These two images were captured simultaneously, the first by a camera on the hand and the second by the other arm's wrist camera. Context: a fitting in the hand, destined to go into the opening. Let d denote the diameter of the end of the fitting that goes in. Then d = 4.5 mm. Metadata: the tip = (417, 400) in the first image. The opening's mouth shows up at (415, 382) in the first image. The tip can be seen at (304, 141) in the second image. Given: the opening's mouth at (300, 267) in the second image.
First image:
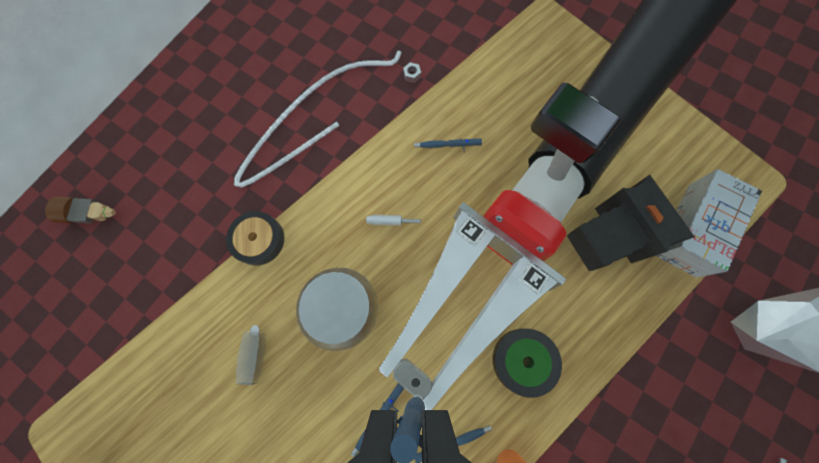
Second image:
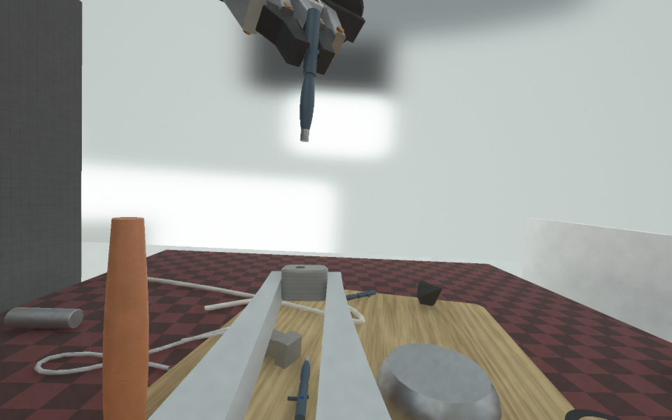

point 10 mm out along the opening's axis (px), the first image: (416, 385)
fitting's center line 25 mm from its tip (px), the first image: (413, 413)
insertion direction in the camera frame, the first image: [0.00, 0.22, 0.97]
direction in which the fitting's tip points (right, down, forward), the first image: [0.07, 0.24, 0.97]
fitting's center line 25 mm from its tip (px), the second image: (307, 92)
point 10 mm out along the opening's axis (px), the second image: (300, 248)
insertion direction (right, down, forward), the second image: [-0.01, 1.00, 0.06]
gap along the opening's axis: 66.2 mm
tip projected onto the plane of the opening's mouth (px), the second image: (303, 268)
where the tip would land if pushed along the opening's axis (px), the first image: (415, 377)
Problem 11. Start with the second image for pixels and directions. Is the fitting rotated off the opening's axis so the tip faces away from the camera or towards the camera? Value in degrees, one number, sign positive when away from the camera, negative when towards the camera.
-1.6
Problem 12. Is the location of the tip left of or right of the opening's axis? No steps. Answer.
right
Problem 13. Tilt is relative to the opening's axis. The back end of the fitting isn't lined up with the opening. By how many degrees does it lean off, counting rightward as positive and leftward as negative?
+4.0°
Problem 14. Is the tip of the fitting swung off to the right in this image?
No.
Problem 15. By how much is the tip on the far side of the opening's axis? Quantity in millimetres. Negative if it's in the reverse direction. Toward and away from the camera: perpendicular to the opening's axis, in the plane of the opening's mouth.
-2.5
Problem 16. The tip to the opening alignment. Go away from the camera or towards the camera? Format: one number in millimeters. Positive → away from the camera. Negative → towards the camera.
2.5
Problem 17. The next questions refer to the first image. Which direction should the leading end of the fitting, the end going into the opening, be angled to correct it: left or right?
left
